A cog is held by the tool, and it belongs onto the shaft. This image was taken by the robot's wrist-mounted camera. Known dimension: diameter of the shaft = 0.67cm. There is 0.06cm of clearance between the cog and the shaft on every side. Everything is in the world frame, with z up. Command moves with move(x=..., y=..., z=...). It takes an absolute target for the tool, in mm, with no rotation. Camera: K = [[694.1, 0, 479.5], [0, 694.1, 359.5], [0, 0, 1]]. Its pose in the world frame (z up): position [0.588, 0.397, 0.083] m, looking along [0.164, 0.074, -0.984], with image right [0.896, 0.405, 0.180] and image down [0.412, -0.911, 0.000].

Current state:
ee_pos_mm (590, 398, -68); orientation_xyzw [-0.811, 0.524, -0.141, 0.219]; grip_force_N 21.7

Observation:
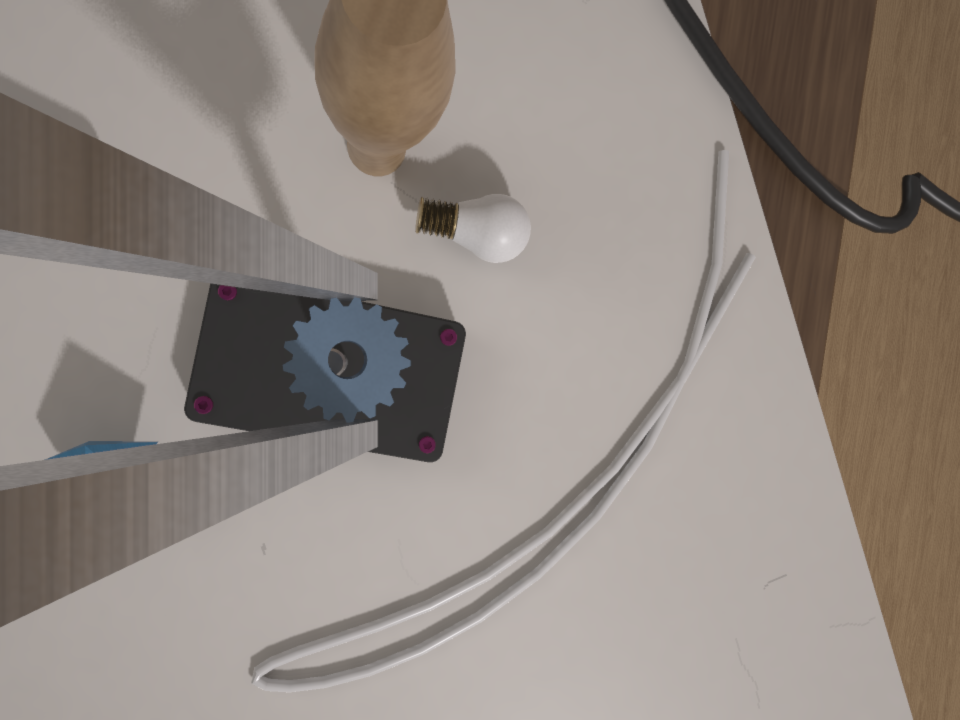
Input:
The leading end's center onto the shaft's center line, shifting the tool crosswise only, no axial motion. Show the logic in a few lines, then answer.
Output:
Now at (590, 398, -68)
Move by (-3, -2, 0)
x: 590 - 3 = 587
y: 398 - 2 = 396
z: -68 + 0 = -68
Final answer: move(x=587, y=396, z=-68)

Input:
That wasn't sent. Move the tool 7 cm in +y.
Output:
move(x=590, y=468, z=-68)
